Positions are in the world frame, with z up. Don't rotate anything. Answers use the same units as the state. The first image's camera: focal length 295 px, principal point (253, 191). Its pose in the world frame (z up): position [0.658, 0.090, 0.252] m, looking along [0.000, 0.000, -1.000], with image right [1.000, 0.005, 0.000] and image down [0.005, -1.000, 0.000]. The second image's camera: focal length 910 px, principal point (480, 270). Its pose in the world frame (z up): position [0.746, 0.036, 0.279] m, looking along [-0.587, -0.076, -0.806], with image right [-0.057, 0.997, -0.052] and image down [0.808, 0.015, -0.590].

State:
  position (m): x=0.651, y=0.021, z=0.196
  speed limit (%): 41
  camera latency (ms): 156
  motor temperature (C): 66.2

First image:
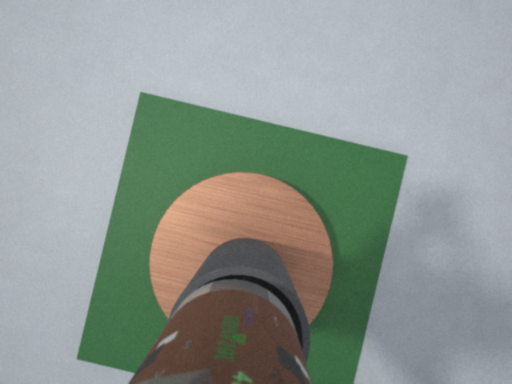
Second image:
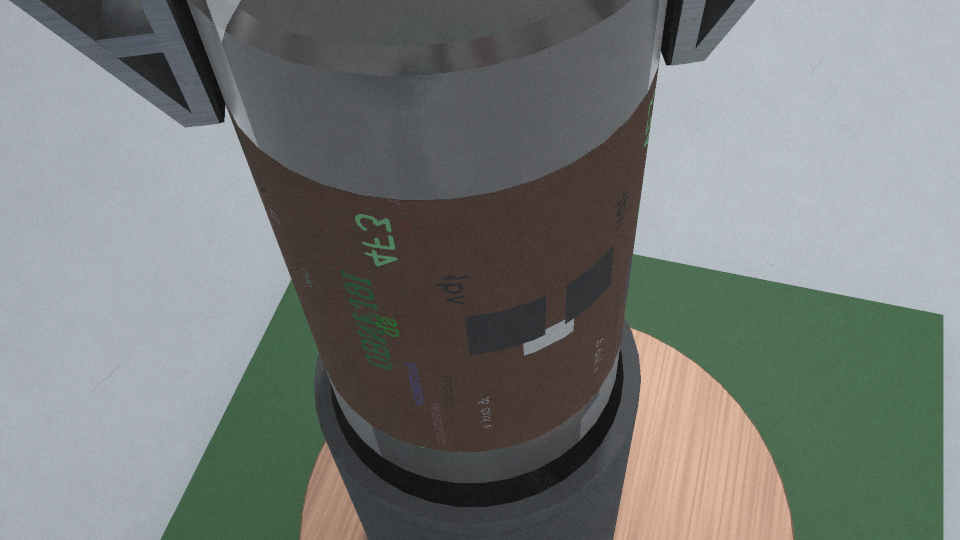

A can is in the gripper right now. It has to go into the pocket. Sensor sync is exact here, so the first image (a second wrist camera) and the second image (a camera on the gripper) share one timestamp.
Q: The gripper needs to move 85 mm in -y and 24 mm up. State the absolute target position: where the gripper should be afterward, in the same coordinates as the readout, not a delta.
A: x=0.651, y=-0.064, z=0.220
